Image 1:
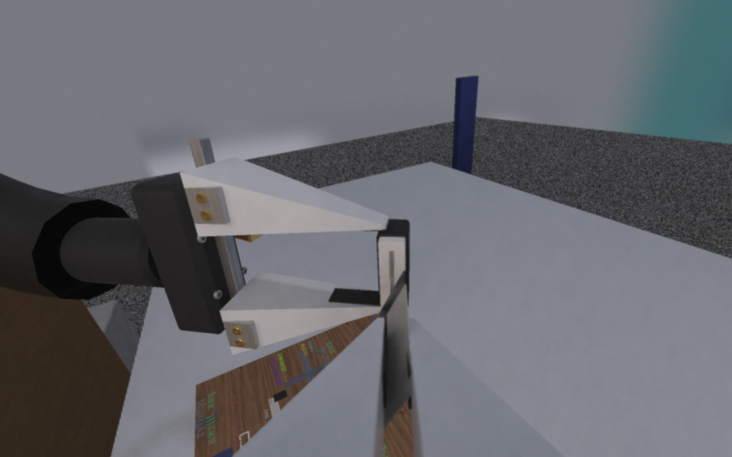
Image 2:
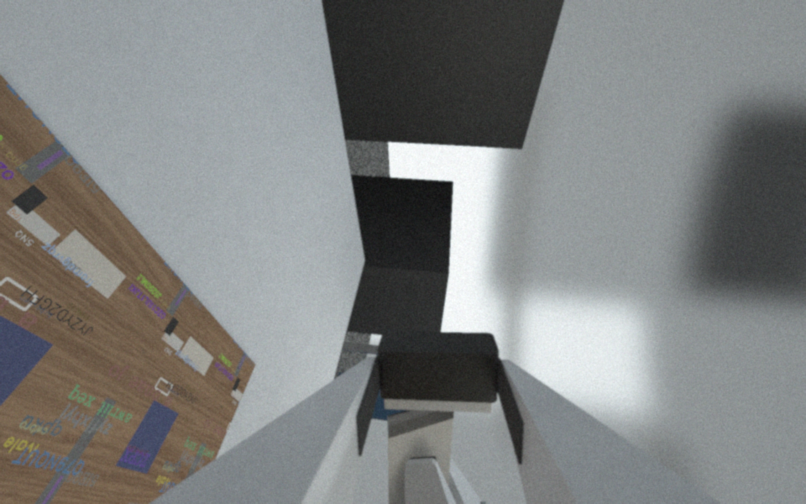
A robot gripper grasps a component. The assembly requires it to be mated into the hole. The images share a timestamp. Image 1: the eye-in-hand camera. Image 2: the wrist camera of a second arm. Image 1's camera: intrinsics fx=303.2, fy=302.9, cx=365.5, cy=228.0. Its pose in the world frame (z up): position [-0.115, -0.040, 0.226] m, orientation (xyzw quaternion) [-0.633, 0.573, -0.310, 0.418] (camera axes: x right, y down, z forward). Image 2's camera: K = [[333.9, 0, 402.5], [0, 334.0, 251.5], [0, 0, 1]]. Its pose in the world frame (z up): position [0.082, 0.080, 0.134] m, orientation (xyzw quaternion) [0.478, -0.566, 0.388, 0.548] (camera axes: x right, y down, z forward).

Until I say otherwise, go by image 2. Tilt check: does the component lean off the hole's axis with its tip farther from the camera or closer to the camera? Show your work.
Tip at (422, 406)
20 mm back along its center line: (421, 446)
If it were straight, that would be at (423, 450)
The difference has a component of 3.5 px farther from the camera
At about 2.07 px/mm, that's 3.5 / 2.07 = 1.7 mm
Its tail end leans asin(1.7 / 20) = 5° that way, so its tip points closer to the camera
=> Closer
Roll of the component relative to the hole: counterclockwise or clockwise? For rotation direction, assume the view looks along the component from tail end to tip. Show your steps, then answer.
Across its tip, its midline runs from (388, 416) to (453, 397)
Matched to the hole, that would run from (387, 403) to (458, 409)
So it's rolled about 26° clockwise
=> Clockwise
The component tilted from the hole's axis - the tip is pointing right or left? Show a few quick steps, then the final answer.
Tip at (422, 406)
20 mm back along its center line: (421, 446)
If it were straight, that would be at (423, 450)
The difference has a component of 2.4 px left
At about 2.56 px/mm, that's 2.4 / 2.56 = 0.9 mm
Its tail end leans asin(0.9 / 20) = 3° that way, so its tip points right
=> Right
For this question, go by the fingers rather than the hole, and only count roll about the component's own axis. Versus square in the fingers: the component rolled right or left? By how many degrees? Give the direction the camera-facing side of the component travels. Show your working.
Across its tip, its midline runs from (388, 416) to (453, 397)
Square in the fingers, that would run from (387, 403) to (458, 409)
So it's rolled about 26° right
=> 26° right
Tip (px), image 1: (391, 293)
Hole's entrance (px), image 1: (392, 279)
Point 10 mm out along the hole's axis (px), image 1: (390, 291)
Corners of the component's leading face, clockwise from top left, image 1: (403, 270), (405, 271), (380, 313), (379, 313)
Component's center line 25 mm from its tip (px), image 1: (391, 333)
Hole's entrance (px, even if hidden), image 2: (437, 399)
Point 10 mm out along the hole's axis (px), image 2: (437, 422)
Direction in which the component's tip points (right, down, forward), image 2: [0.01, -0.95, -0.32]
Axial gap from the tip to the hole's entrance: 3.0 mm
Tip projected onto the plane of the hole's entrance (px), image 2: (422, 399)
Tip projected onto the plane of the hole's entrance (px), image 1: (392, 289)
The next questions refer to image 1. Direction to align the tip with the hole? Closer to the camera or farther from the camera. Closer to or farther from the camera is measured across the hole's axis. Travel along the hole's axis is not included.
Closer
